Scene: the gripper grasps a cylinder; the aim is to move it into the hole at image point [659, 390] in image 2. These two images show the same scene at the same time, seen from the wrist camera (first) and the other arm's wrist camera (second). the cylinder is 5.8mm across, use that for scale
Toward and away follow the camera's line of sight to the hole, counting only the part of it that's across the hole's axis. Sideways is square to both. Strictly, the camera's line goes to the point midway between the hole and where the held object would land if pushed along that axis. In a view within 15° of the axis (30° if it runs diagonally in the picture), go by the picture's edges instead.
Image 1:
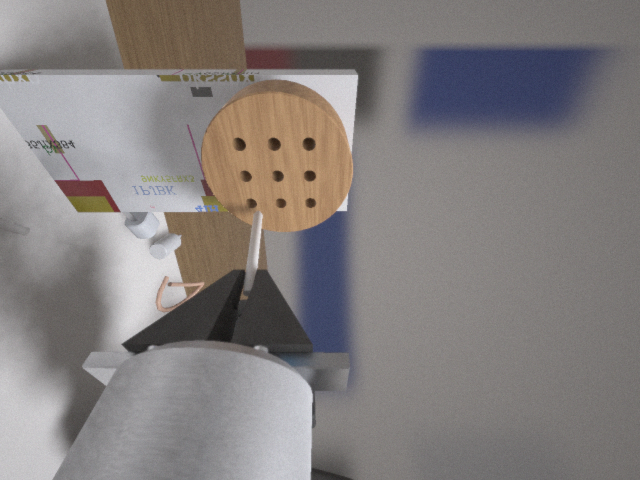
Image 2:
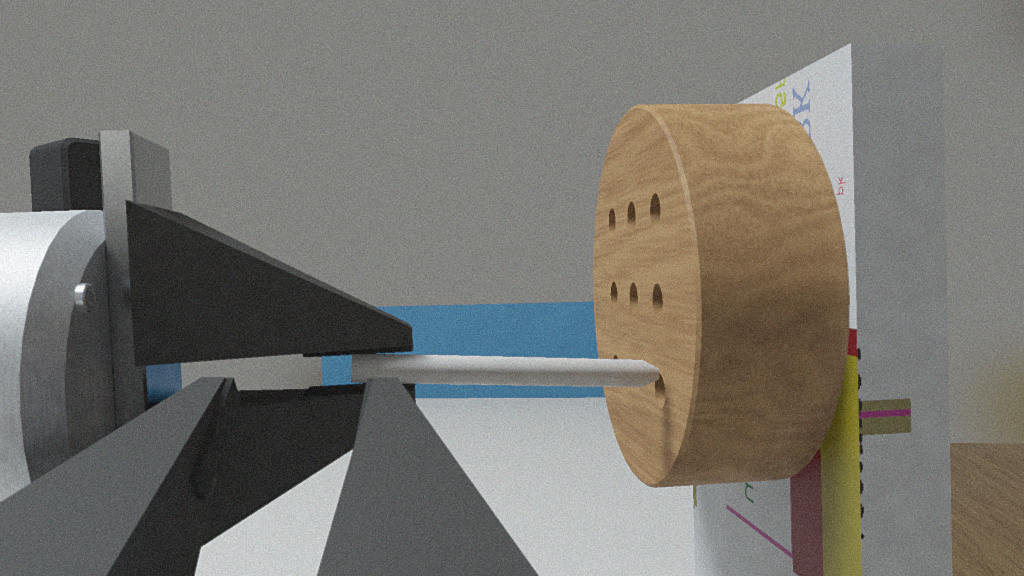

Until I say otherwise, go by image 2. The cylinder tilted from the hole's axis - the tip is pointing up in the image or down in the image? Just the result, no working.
down

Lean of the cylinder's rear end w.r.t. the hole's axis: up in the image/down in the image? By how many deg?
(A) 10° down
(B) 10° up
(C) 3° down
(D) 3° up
D

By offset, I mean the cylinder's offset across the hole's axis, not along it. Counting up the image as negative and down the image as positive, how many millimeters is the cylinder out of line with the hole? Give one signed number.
-3.5 mm

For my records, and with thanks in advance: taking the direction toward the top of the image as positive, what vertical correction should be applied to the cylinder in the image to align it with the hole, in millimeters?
-3.5 mm

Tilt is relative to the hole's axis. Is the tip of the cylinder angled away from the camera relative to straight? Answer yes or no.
yes

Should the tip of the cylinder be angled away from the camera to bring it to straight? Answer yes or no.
no

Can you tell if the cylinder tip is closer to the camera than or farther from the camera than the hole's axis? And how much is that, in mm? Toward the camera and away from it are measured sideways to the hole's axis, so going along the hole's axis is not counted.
closer, 6.1 mm

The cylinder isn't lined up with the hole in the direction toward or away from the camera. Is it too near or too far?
Too near
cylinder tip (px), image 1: (258, 212)
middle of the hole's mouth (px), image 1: (251, 203)
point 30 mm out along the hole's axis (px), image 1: (241, 232)
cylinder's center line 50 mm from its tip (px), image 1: (251, 271)
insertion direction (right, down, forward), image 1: [-0.01, -0.66, 0.75]
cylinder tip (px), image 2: (657, 373)
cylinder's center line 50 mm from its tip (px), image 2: (422, 369)
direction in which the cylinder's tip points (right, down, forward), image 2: [0.98, 0.04, 0.19]
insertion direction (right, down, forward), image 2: [0.99, -0.03, 0.11]
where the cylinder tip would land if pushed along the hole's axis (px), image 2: (666, 373)
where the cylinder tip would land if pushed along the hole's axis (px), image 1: (258, 210)

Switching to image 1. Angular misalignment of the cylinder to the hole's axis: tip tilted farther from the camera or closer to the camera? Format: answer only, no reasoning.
closer

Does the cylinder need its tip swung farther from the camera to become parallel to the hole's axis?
yes
